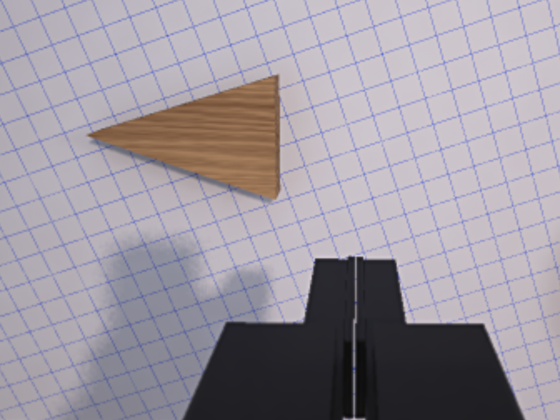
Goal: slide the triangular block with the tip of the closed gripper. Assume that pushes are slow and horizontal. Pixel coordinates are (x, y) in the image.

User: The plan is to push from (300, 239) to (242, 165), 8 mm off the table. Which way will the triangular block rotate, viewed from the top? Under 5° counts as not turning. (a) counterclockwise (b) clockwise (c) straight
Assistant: a
